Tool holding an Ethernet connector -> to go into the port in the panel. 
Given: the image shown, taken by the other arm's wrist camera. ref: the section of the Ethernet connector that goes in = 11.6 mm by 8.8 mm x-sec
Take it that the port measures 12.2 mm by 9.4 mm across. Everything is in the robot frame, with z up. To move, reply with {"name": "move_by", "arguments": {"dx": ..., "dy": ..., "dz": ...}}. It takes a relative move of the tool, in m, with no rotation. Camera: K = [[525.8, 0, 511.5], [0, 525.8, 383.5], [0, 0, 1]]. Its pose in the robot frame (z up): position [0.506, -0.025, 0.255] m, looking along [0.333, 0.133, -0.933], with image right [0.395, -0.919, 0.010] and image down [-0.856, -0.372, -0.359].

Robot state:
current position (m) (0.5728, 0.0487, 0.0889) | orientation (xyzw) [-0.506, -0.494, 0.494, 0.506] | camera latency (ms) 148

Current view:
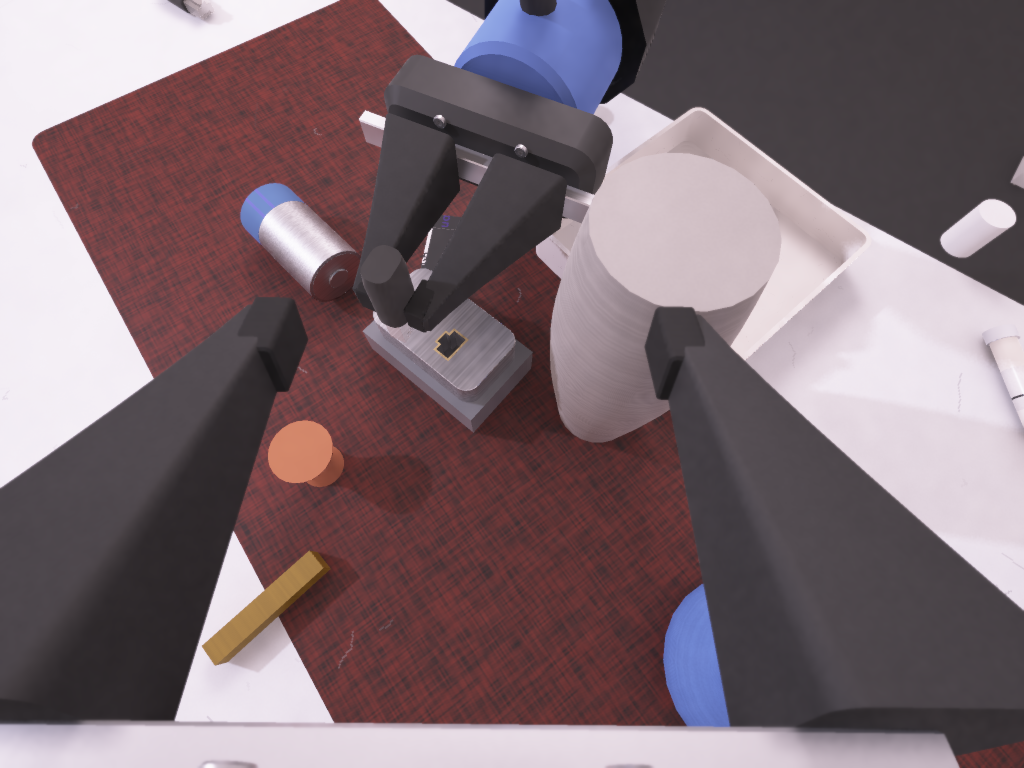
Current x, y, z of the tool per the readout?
(0.5728, 0.0487, 0.0889)
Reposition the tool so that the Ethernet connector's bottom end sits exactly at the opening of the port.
{"name": "move_by", "arguments": {"dx": 0.0133, "dy": -0.0097, "dz": -0.0327}}
